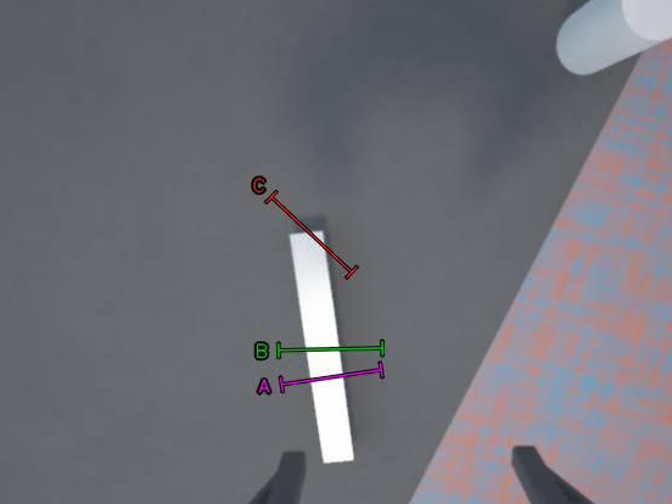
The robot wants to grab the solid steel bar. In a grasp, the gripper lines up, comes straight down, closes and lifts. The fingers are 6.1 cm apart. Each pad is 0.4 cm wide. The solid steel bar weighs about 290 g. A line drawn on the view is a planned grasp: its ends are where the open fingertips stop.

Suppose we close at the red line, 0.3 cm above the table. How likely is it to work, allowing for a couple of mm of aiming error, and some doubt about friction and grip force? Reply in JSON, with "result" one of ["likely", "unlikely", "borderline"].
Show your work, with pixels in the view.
Open fingertips: [271, 197] and [351, 272]
Way in: clear.
The fingers overlap it by 1.2 cm from their tips.
They only catch its edge, so the first finger pushes it aside.
Answer: {"result": "unlikely"}
